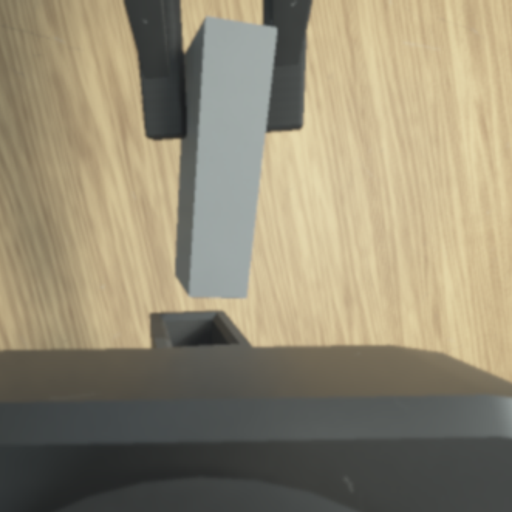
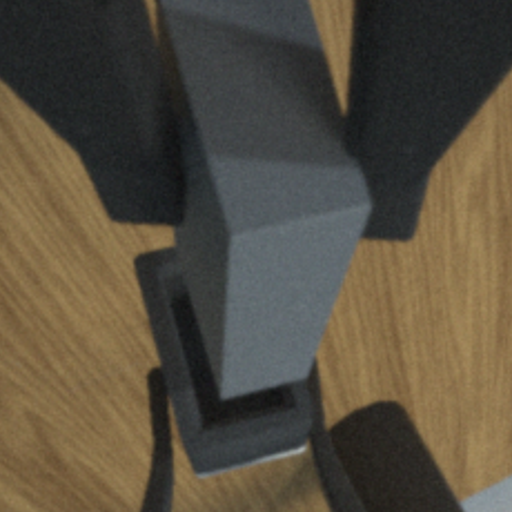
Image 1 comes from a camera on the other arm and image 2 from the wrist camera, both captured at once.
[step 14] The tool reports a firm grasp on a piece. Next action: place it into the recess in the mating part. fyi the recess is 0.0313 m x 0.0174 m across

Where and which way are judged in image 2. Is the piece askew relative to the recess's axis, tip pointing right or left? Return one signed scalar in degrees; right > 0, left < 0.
-4

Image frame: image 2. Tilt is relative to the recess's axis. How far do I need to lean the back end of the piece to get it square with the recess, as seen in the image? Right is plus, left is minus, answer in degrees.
-4°

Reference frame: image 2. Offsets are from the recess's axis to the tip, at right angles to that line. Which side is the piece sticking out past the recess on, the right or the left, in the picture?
right

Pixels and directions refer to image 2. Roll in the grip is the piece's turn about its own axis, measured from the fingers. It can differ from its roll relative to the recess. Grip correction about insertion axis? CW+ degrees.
+21°

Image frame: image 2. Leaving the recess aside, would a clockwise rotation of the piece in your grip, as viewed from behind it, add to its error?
No

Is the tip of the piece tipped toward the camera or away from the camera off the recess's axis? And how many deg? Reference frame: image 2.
0°

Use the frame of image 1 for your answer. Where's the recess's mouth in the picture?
(195, 327)

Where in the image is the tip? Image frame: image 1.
(207, 286)

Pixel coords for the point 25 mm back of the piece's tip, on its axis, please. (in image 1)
(213, 200)

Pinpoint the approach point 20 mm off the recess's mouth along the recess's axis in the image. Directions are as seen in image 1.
(195, 265)

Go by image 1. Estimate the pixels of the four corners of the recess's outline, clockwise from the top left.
(164, 315), (212, 314), (232, 342), (173, 345)

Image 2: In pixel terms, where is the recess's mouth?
(223, 337)

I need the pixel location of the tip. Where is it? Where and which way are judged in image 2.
(240, 310)

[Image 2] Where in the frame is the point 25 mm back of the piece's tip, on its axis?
(247, 248)

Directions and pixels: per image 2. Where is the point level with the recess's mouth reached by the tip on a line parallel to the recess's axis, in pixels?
(242, 336)

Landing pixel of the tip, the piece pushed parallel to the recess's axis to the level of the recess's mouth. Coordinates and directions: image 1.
(206, 327)
